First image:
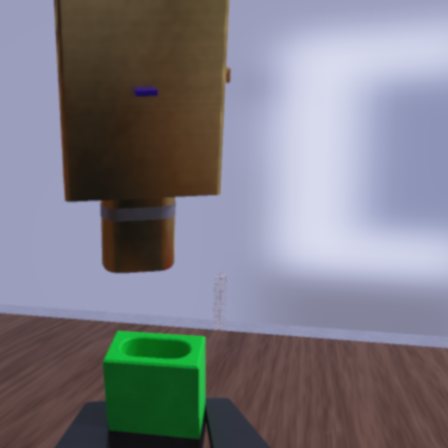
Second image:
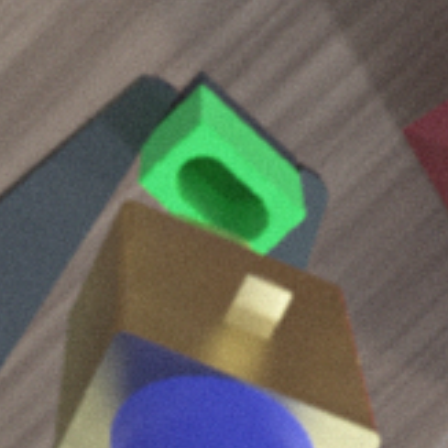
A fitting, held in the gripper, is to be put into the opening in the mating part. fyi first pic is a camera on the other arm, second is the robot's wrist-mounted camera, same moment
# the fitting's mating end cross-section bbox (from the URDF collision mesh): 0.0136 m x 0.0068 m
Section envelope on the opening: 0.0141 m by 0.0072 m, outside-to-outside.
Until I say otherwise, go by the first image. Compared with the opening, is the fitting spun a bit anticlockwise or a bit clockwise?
anticlockwise

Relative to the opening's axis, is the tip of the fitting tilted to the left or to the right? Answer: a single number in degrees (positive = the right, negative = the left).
-2

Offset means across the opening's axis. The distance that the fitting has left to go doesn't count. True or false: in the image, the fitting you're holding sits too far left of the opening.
True

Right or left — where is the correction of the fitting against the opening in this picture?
Right

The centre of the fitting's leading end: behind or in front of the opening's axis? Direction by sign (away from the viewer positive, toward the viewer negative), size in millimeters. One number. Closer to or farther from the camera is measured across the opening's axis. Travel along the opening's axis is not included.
-1

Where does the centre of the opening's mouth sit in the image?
(155, 347)

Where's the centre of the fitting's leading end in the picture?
(138, 265)

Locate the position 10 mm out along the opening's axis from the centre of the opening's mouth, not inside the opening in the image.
(153, 302)

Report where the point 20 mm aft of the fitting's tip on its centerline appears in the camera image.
(137, 160)

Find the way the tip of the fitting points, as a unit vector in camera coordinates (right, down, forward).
[0.01, 0.93, 0.37]

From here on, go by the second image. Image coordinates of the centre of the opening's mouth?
(221, 199)

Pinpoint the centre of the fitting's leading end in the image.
(200, 248)

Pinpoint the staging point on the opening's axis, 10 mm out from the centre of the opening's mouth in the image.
(222, 227)

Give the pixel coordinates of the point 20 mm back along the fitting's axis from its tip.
(205, 322)

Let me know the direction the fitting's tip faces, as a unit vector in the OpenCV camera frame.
[0.04, -0.34, 0.94]

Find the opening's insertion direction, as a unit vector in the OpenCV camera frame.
[0.07, -0.31, 0.95]

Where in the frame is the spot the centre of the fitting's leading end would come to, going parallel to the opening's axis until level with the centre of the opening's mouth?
(201, 195)

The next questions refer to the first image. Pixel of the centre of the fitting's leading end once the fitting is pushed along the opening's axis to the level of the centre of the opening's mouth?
(142, 350)

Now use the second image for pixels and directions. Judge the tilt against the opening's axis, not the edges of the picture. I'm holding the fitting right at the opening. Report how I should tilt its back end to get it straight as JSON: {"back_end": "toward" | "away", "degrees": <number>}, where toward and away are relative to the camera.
{"back_end": "toward", "degrees": 2}

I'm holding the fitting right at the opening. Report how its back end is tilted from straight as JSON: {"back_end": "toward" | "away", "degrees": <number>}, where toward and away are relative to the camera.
{"back_end": "away", "degrees": 2}
